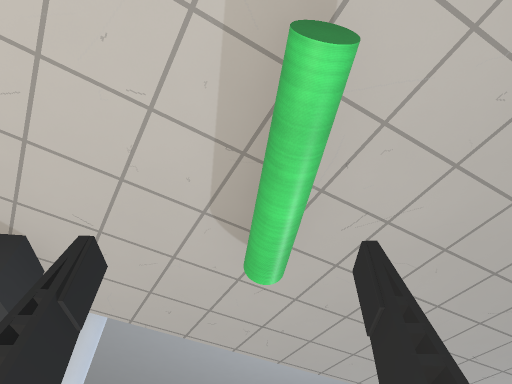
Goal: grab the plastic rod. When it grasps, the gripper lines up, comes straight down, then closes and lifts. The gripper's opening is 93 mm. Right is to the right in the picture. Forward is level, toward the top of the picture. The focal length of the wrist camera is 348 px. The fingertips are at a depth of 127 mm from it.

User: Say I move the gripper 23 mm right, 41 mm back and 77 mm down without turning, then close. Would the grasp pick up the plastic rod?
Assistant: Yes.
